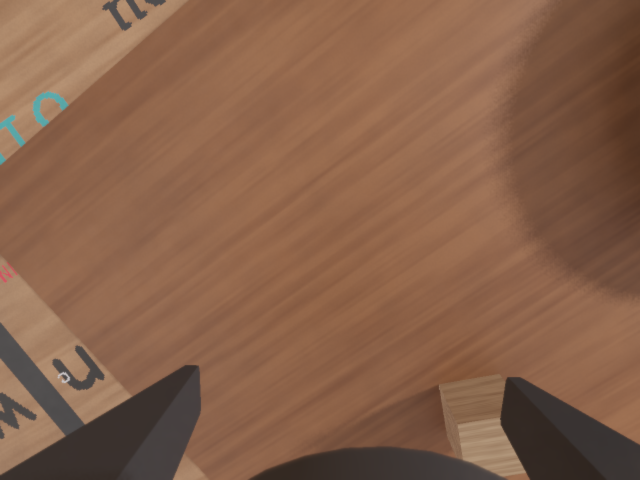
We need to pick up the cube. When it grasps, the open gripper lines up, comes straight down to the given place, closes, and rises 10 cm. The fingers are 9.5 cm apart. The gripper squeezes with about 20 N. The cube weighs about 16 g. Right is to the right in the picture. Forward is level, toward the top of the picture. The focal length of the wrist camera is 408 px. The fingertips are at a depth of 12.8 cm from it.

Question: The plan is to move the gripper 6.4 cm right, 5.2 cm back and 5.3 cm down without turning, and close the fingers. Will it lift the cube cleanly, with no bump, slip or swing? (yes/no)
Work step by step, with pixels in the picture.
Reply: Open fingertips: (378, 423) and (583, 431)
Their height above the table: 1.7 cm
Way in: clear.
The fingers overlap it by 1.3 cm from their tips.
Width at the pads: 3.3 cm
Once gripped, the pads press on it head-on.
Weight: about 16 g
Center of mass: (483, 425), 0.0 cm horizontally from the middle of where it's gripped
The pads can hold that.
Answer: yes

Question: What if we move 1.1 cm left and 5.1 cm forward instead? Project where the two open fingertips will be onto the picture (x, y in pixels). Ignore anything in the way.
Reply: (150, 228) and (481, 239)

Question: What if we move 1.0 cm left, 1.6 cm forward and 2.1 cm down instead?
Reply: (186, 314) and (453, 324)

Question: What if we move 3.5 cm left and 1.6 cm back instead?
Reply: (96, 430) and (388, 441)

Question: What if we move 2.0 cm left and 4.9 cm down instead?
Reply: (189, 322) and (409, 330)

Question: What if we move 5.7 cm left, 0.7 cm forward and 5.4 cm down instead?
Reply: (108, 301) and (322, 309)
